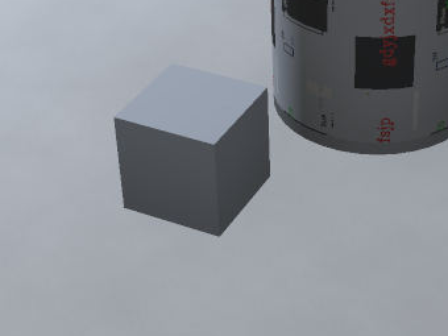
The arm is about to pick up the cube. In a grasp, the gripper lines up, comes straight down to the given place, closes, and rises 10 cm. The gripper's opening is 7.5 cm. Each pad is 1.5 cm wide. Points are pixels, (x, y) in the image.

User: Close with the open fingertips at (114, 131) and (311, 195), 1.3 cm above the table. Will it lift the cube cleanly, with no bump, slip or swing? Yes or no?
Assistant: Yes
